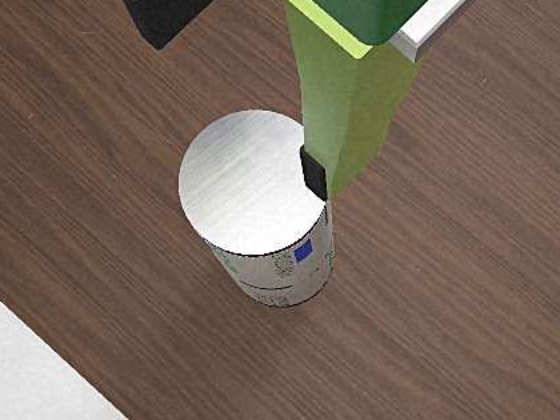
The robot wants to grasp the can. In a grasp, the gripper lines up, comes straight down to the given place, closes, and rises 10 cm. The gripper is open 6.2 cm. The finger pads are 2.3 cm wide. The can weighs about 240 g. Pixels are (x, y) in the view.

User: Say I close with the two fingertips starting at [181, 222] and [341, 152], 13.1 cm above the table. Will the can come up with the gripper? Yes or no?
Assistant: Yes
